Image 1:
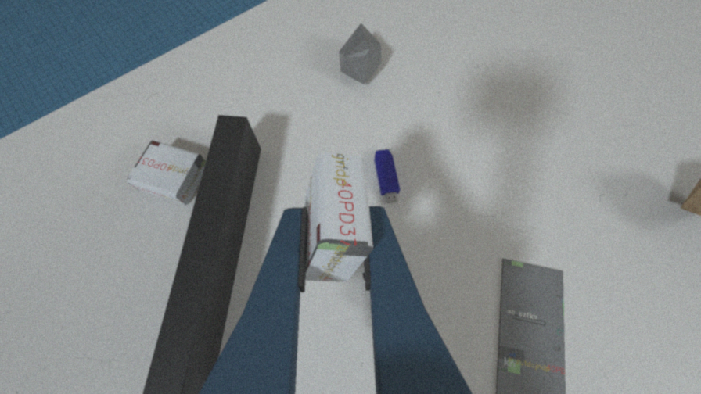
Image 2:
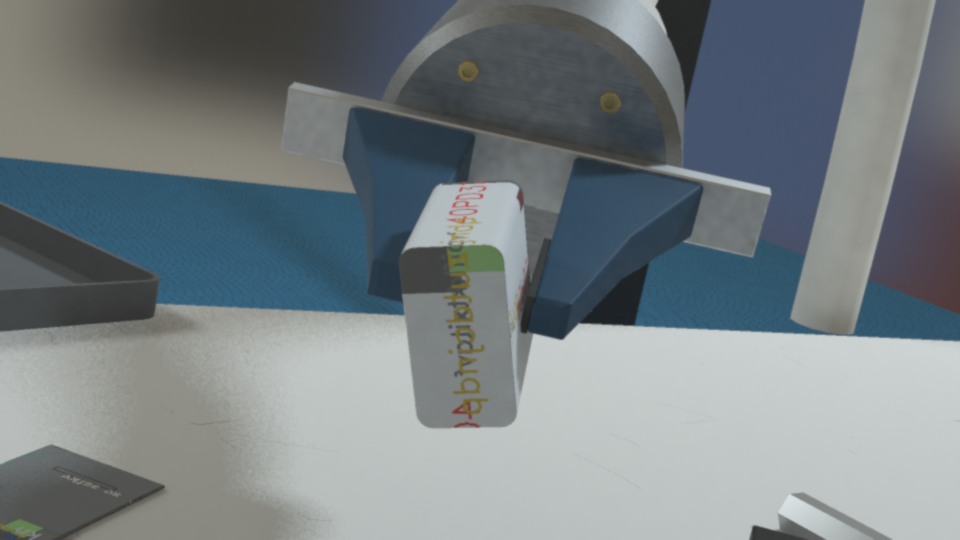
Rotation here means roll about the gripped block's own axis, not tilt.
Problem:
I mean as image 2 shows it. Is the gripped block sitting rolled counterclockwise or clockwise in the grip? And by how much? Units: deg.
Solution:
counterclockwise, 15 degrees
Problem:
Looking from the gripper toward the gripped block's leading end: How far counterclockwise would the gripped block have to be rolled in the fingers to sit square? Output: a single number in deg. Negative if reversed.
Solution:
15
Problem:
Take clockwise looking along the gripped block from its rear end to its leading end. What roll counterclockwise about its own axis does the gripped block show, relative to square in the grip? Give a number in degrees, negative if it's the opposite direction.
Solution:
-15
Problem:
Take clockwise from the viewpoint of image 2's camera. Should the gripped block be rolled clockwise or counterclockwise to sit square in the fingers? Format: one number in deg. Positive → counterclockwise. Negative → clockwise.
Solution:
-15
